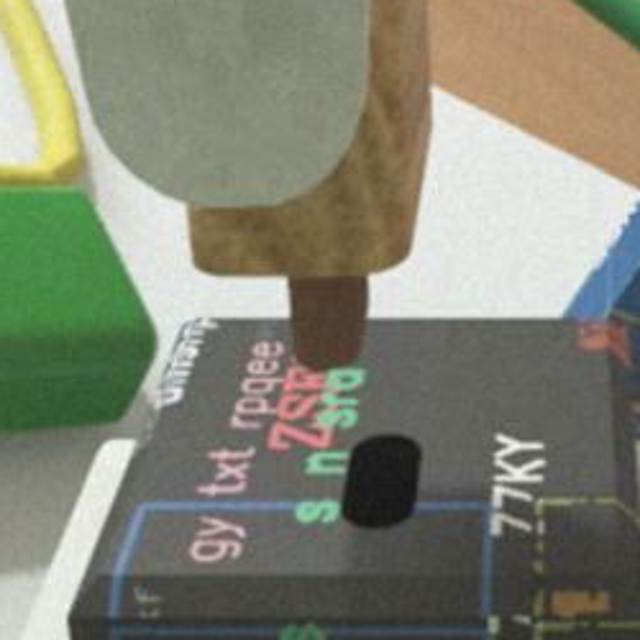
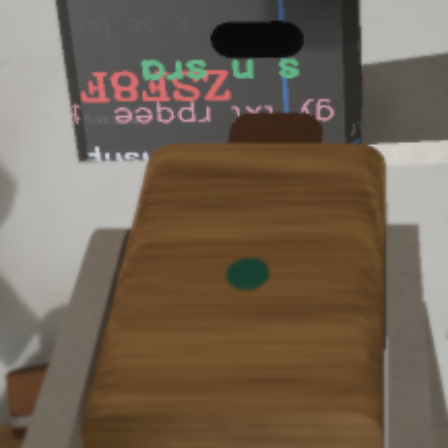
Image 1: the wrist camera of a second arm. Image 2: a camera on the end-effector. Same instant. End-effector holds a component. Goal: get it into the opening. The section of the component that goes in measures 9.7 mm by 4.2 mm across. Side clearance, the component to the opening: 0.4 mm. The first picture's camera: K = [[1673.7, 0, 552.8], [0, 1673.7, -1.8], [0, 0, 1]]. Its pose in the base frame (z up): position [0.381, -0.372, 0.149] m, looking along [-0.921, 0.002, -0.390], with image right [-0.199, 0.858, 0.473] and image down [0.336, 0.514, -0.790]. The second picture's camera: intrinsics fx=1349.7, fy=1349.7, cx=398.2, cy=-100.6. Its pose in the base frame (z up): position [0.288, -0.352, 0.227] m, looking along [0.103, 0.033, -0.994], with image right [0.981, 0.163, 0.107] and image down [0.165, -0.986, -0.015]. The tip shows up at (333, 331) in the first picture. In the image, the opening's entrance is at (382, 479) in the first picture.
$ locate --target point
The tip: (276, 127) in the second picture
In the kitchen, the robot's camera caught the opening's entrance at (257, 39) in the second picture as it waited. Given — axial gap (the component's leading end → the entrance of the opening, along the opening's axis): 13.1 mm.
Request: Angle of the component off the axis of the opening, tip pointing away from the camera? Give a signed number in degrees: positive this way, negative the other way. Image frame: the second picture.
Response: -1
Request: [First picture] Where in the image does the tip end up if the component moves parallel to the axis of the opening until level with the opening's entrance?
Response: (342, 506)
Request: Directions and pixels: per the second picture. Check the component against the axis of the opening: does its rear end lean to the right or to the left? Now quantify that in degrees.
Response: Left, 1°
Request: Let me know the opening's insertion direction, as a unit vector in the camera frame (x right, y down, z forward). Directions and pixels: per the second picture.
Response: [-0.01, -0.46, 0.89]
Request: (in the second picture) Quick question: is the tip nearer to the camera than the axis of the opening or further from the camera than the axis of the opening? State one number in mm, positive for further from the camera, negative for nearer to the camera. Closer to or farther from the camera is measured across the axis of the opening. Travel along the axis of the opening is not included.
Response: 1.9
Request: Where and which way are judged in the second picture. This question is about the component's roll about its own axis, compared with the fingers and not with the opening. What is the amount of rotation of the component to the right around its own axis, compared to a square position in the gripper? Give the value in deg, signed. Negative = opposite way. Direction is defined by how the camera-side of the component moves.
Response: 0
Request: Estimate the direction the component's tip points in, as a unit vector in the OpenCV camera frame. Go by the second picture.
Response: [0.00, -0.48, 0.88]
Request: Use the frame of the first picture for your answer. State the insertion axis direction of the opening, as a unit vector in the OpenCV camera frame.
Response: [0.00, 0.94, 0.34]
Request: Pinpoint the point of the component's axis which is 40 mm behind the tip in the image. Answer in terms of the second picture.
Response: (237, 447)
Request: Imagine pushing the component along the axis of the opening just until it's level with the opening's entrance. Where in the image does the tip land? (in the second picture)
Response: (284, 56)
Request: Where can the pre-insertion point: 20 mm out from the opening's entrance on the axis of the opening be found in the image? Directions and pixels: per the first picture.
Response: (371, 211)
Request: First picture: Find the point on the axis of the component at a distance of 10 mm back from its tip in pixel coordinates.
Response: (322, 186)
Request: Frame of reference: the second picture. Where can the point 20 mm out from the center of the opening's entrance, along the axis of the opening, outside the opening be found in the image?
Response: (241, 151)
